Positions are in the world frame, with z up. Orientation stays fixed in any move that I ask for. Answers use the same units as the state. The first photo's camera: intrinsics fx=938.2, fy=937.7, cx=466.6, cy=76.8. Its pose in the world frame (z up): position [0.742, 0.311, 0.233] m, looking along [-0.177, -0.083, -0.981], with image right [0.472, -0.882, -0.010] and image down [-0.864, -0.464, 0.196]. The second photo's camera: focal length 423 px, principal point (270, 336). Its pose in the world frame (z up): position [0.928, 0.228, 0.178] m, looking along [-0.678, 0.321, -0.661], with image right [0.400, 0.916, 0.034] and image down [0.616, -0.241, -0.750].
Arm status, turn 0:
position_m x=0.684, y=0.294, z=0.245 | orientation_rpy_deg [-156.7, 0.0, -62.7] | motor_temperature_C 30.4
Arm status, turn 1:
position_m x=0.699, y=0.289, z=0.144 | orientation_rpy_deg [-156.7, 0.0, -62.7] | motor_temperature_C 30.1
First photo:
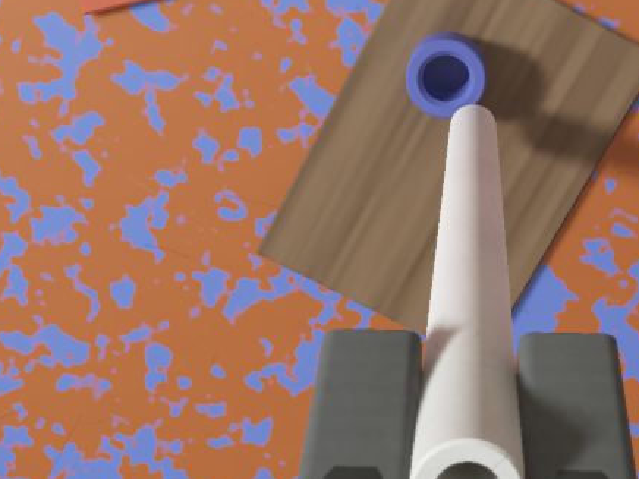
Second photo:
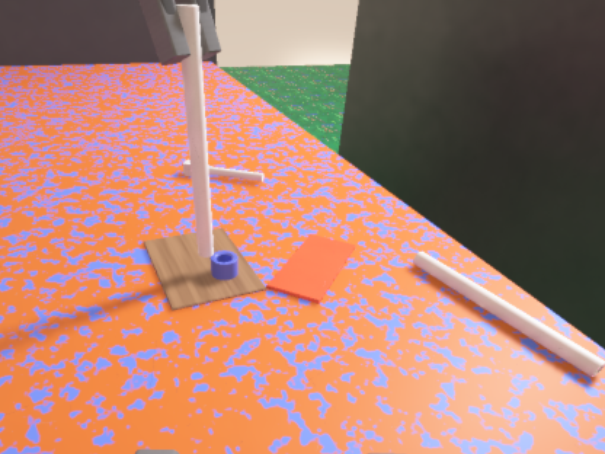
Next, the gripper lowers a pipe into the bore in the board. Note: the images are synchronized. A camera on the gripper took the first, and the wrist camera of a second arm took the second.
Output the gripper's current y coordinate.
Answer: 0.289 m
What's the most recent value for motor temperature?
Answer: 30.1 C
